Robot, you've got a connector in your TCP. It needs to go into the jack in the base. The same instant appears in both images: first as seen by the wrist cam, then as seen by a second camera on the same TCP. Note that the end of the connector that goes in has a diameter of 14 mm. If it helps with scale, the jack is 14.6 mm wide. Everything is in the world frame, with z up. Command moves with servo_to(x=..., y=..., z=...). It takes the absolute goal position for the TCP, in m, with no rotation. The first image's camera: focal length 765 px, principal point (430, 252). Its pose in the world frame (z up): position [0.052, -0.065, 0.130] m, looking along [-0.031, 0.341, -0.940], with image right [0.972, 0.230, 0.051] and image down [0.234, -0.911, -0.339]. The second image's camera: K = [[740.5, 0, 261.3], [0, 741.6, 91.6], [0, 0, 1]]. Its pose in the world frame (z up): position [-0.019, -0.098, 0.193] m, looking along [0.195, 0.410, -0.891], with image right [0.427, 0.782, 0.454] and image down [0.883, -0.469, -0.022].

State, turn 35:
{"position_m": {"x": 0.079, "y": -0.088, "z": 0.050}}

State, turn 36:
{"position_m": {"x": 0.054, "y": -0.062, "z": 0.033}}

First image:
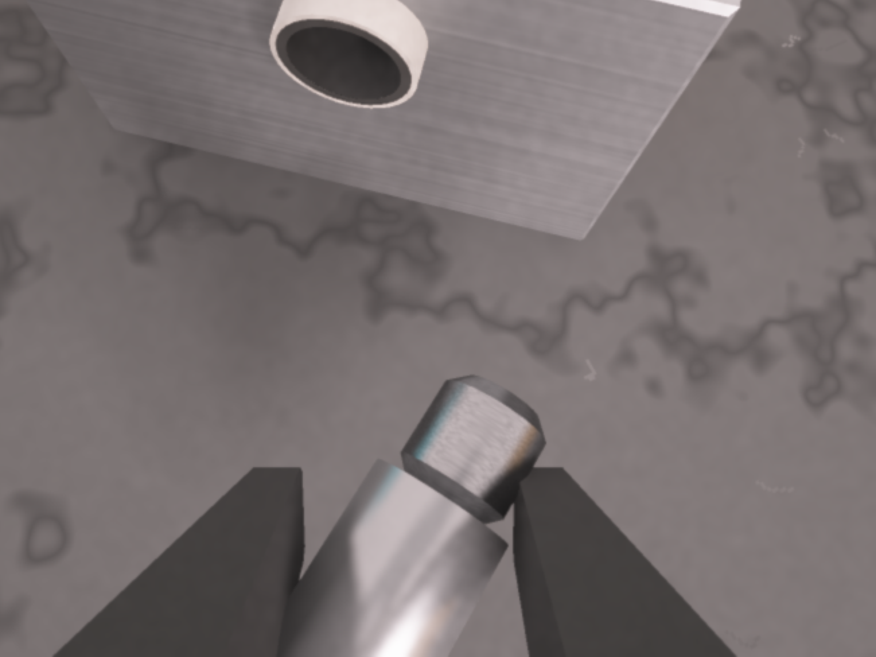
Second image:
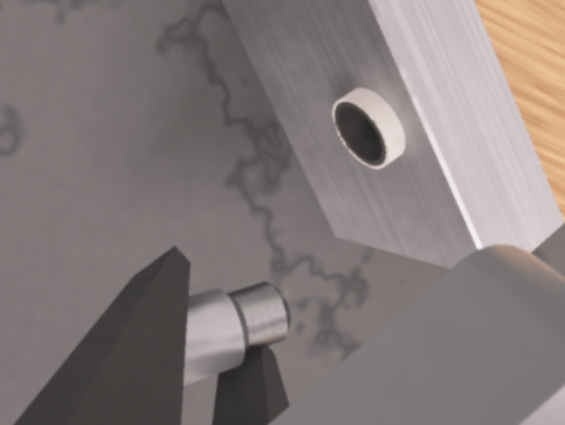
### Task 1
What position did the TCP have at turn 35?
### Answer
{"x": 0.079, "y": -0.088, "z": 0.050}
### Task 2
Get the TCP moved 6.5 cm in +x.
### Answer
servo_to(x=0.119, y=-0.062, z=0.033)
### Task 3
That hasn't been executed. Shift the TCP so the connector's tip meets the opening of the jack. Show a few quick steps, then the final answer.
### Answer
Now at {"x": 0.054, "y": -0.062, "z": 0.033}
Move by {"x": -0.028, "y": 0.033, "z": 0.010}
x: 0.054 - 0.028 = 0.026
y: -0.062 + 0.033 = -0.029
z: 0.033 + 0.010 = 0.043
Answer: servo_to(x=0.026, y=-0.029, z=0.043)
